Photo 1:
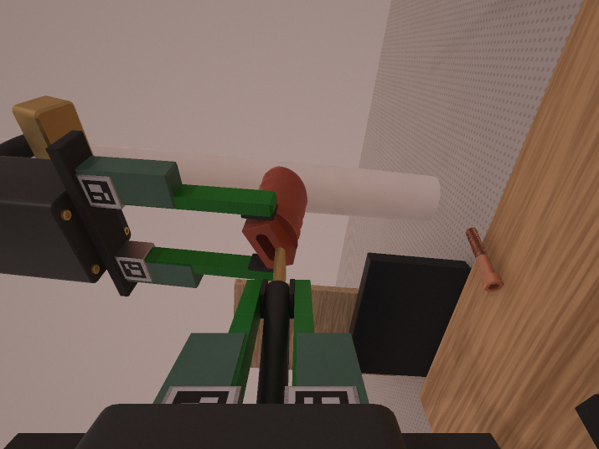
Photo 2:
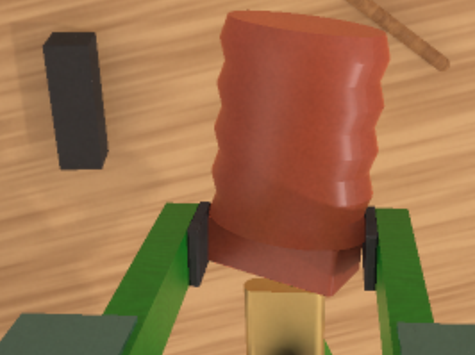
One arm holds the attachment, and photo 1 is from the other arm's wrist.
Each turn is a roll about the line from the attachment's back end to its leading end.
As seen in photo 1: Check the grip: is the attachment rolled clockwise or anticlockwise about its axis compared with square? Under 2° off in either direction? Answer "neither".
Anticlockwise
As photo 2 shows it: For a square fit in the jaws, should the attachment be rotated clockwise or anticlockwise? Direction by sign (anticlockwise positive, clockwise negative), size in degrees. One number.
+23
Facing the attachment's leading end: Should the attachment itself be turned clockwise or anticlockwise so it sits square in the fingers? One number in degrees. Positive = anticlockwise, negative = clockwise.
-23
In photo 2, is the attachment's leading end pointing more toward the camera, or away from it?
Away
